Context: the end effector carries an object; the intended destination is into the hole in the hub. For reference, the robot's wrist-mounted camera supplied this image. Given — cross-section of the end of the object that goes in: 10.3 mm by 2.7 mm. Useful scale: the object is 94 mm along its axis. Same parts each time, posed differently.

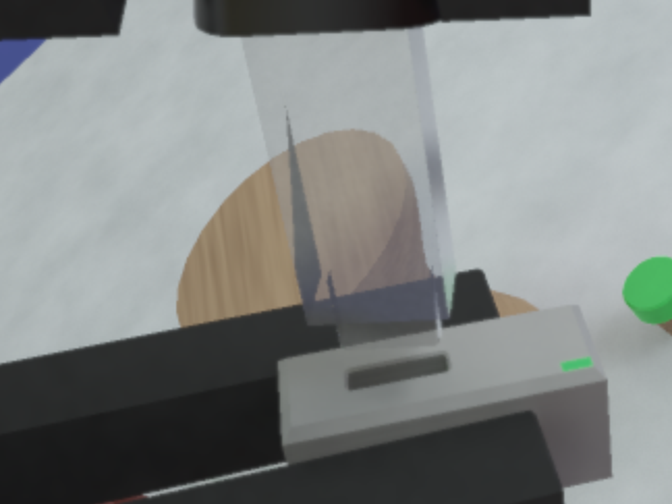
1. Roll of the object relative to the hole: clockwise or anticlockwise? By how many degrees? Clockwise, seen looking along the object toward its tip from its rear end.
Clockwise, 13 deg
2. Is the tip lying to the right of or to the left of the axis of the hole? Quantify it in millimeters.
0.0 mm
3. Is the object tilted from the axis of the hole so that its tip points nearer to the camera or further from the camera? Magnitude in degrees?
0 deg
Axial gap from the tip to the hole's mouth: 4.2 mm

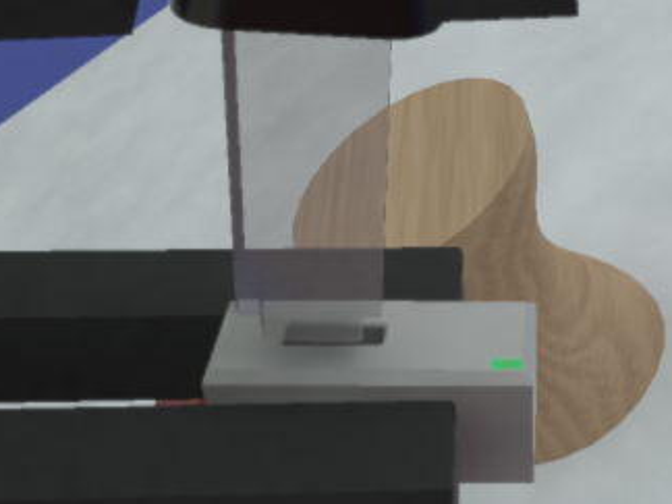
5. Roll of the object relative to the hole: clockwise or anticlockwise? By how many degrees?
Anticlockwise, 6 deg
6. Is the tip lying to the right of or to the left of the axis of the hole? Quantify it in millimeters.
Left, 2.2 mm
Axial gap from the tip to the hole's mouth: 1.4 mm

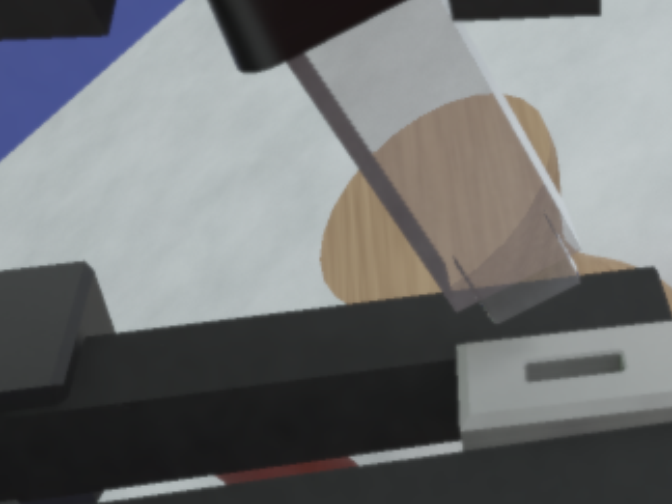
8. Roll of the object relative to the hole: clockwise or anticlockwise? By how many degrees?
Anticlockwise, 7 deg
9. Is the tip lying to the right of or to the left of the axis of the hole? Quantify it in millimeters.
Left, 3.4 mm
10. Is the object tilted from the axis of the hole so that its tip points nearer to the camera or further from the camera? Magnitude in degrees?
Further, 1 deg
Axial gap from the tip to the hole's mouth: 8.0 mm

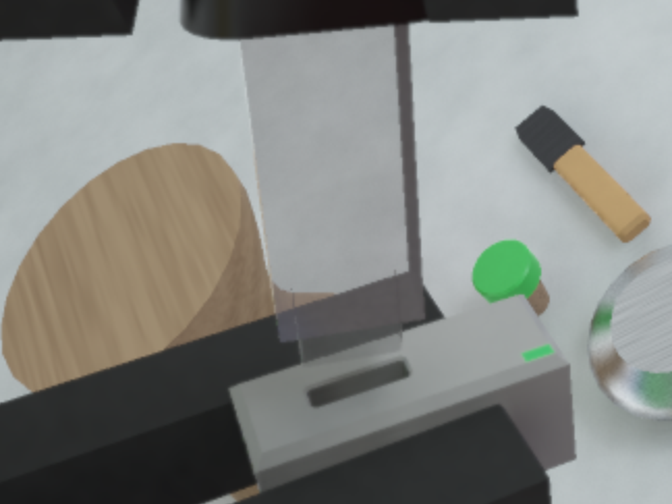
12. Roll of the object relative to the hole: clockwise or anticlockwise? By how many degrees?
Clockwise, 7 deg
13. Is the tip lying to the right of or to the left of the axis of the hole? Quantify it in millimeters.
0.0 mm
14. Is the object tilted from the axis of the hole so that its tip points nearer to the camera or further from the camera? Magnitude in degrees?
Nearer, 3 deg
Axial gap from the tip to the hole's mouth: 4.1 mm

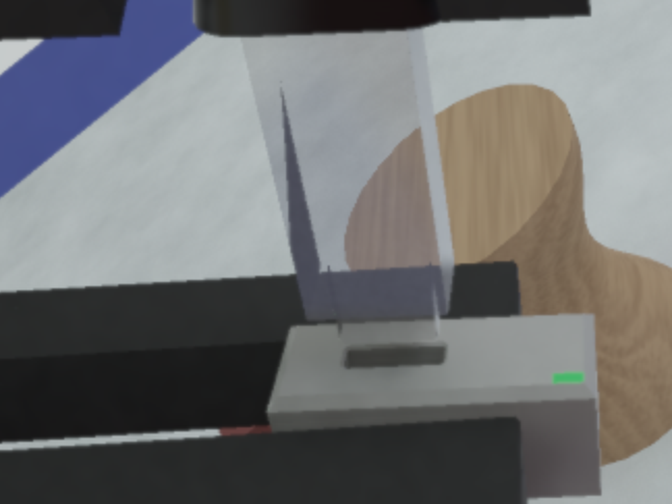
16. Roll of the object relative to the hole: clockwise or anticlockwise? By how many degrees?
0 deg
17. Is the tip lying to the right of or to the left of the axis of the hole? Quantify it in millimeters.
0.0 mm
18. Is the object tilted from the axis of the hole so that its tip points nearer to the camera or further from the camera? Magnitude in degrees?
0 deg
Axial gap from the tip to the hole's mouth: 3.0 mm

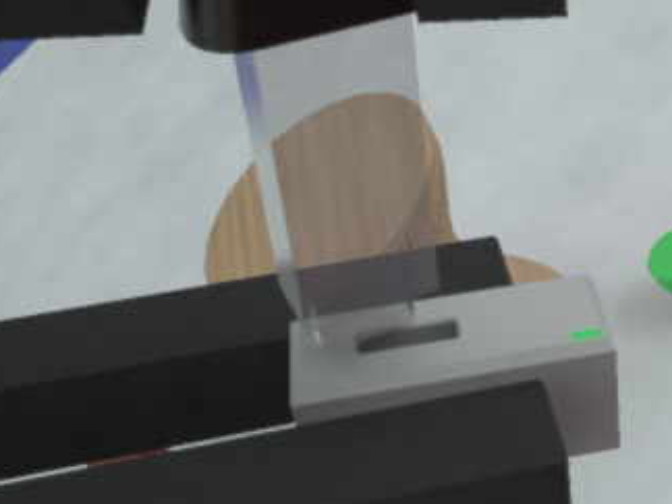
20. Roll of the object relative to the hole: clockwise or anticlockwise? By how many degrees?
Anticlockwise, 17 deg
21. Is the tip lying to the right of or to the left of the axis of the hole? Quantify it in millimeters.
Left, 4.2 mm
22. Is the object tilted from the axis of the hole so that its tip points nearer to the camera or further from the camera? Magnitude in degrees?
Further, 1 deg
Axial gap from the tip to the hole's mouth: 1.4 mm

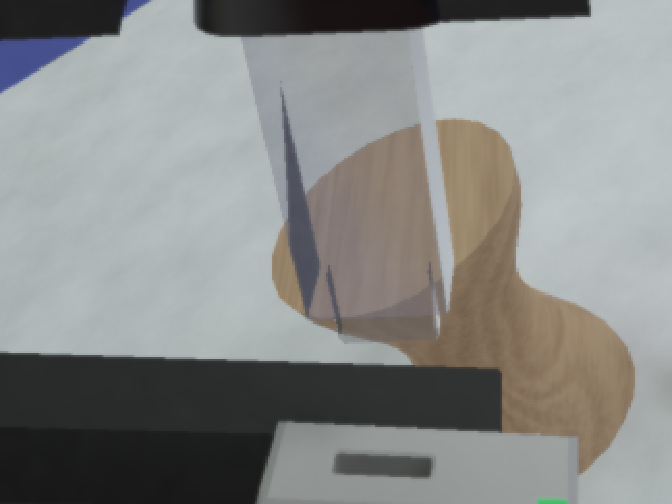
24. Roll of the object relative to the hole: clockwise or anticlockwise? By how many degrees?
0 deg
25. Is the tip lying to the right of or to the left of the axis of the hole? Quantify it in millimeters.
Right, 0.9 mm
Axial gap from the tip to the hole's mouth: 14.4 mm

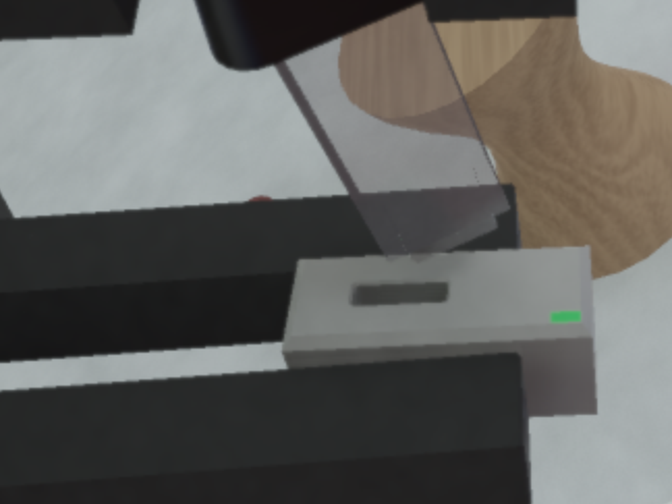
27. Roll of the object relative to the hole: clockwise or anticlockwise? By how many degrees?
Anticlockwise, 20 deg
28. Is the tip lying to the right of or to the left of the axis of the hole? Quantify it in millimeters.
Right, 7.1 mm
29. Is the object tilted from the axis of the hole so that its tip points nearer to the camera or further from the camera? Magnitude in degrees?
Further, 5 deg
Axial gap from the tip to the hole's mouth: 3.5 mm
